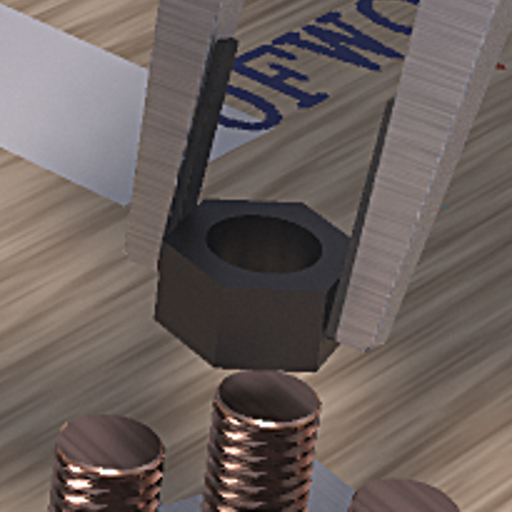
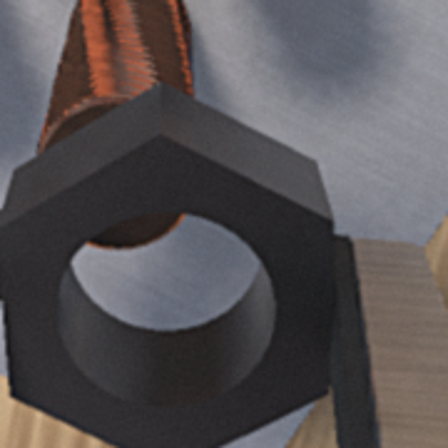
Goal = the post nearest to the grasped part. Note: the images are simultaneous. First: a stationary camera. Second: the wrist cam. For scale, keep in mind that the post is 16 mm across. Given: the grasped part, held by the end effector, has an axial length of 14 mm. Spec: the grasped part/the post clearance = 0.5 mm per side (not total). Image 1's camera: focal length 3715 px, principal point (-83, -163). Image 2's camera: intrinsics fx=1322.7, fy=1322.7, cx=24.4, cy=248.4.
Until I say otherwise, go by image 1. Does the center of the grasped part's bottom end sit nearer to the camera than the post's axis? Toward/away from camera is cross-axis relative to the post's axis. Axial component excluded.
No
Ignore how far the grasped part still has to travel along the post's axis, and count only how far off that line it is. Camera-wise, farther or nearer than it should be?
Farther
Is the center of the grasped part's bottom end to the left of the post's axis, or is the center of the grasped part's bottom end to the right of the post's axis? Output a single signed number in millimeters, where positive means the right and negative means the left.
-3.2
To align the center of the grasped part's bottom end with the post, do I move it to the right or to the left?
Right
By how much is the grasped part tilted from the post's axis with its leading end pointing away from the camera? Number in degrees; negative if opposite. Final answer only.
0
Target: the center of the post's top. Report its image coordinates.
(268, 395)
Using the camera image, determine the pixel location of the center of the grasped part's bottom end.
(254, 325)
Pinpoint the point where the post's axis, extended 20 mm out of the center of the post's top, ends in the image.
(282, 276)
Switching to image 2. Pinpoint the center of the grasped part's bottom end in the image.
(165, 243)
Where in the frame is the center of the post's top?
(116, 177)
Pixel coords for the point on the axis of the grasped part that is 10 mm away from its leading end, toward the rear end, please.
(165, 293)
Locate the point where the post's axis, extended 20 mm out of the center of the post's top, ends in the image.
(107, 266)
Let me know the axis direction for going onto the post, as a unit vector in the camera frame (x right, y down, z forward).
[0.10, -0.40, 0.91]
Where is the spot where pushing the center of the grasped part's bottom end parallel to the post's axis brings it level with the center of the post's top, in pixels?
(165, 205)
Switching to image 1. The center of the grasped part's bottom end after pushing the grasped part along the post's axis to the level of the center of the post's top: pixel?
(247, 377)
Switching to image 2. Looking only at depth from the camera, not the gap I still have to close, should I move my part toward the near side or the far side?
Toward the near side.
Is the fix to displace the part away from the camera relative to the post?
No
